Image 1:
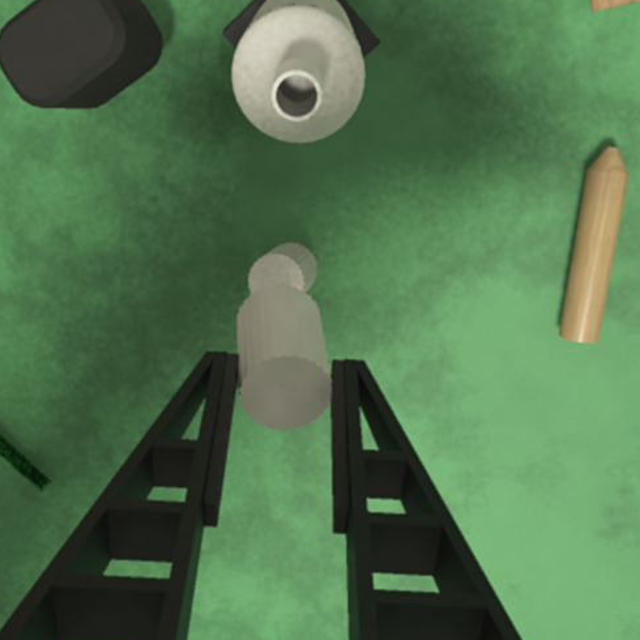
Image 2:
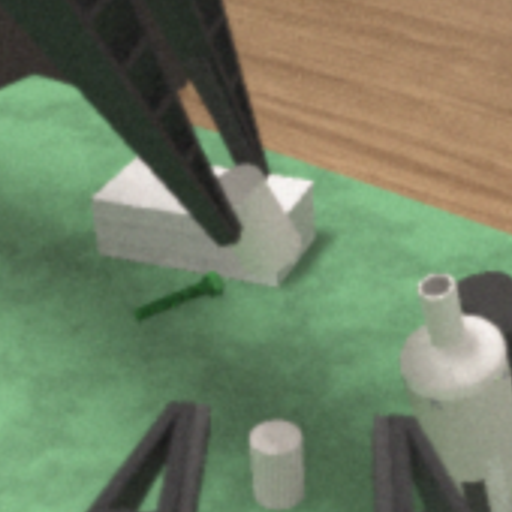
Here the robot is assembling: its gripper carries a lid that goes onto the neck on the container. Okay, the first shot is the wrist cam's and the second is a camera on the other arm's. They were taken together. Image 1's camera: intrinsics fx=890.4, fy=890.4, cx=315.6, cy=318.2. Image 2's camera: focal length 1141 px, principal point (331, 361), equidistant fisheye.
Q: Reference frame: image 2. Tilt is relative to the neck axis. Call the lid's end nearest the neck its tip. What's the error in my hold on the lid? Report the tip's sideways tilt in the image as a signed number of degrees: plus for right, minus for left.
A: 10°
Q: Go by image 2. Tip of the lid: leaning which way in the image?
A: Right
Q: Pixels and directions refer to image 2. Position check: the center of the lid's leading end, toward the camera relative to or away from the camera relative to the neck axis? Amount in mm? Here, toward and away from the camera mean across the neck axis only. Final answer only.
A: Away, 18.7 mm
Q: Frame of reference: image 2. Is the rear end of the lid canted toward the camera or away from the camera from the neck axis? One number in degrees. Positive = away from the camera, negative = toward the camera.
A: -1
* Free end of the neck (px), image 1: (296, 96)
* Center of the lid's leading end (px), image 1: (278, 320)
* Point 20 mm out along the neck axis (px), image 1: (294, 115)
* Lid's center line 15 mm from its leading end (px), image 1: (283, 363)
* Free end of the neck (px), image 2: (436, 285)
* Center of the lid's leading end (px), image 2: (272, 252)
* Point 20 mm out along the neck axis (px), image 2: (422, 226)
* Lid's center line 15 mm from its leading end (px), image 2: (247, 213)
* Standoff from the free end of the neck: 11.9 mm
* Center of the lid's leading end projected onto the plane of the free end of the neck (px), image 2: (284, 285)
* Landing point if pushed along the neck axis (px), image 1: (280, 298)
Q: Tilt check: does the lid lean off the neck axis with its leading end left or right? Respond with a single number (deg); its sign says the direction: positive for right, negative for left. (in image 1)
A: -6
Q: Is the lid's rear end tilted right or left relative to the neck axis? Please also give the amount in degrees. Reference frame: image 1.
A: Right, 6 degrees
